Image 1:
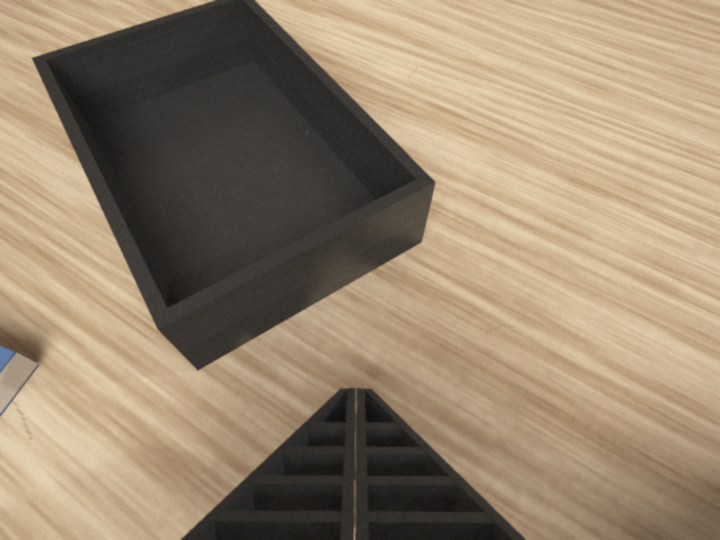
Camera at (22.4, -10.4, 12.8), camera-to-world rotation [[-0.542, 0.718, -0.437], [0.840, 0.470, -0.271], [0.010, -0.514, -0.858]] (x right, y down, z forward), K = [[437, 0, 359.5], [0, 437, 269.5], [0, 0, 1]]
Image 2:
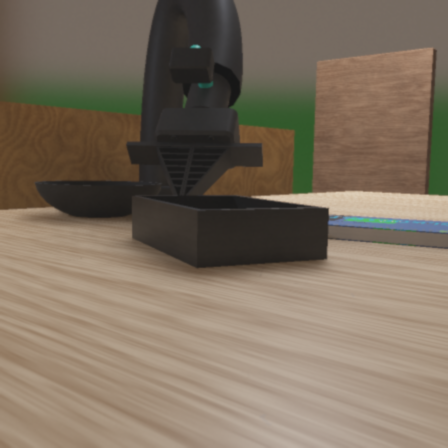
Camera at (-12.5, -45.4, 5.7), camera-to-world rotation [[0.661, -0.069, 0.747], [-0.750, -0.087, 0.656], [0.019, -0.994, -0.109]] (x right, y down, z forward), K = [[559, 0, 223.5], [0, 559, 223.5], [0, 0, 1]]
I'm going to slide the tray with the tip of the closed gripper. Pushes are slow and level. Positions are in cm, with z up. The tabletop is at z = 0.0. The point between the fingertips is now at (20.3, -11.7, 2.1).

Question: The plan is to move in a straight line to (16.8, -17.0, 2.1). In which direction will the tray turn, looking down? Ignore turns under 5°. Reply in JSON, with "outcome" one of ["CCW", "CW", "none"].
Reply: {"outcome": "none"}

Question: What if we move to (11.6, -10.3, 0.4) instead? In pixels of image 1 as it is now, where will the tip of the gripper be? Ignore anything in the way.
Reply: (527, 230)

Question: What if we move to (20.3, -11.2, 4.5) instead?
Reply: (382, 400)

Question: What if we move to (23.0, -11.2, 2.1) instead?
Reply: (309, 539)
